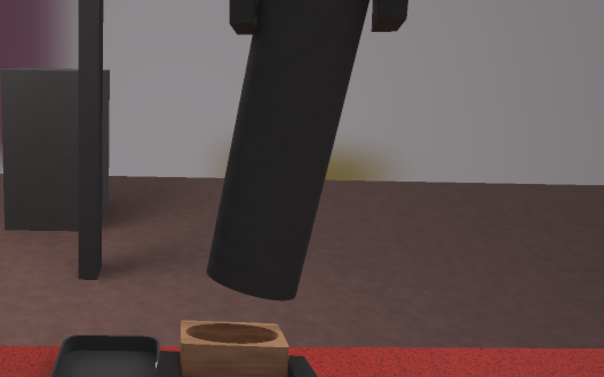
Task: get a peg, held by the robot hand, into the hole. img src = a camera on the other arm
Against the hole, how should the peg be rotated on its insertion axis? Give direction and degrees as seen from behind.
Anticlockwise 14°
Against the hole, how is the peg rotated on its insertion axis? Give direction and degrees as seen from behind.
Clockwise 14°
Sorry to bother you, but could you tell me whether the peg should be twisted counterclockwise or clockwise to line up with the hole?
Counterclockwise
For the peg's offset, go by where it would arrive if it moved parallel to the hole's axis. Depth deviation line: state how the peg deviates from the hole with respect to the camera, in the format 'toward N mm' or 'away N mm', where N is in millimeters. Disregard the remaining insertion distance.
toward 4 mm
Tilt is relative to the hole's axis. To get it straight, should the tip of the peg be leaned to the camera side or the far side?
Lean it 13° to the camera side.
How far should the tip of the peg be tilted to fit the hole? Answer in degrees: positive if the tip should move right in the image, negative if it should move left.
+9°
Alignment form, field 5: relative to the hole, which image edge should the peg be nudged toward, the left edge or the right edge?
Left edge
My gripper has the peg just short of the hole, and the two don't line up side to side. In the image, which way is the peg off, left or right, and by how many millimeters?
Right, 5 mm
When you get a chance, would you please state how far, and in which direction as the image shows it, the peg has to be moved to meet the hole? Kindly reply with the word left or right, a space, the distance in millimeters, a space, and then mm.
left 5 mm
